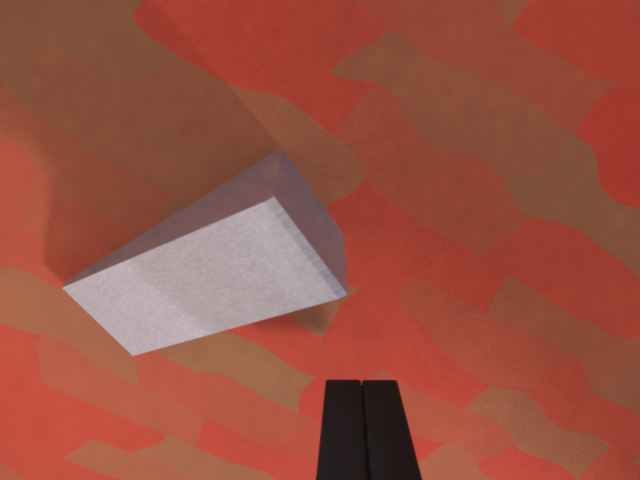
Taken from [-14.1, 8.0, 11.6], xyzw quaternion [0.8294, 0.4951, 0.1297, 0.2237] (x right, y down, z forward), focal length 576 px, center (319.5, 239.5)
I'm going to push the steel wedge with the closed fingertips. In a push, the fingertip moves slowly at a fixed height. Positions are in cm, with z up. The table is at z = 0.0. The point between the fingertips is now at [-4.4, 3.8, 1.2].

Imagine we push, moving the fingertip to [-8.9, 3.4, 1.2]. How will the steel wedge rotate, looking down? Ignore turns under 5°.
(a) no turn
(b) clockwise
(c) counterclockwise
c
